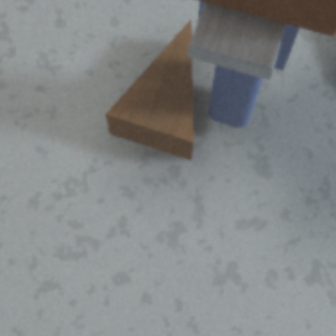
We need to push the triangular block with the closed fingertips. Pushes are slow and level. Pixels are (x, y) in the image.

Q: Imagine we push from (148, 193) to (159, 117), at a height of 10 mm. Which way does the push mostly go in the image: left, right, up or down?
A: up

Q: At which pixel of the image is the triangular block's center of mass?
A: (164, 100)

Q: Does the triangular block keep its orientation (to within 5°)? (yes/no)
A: yes
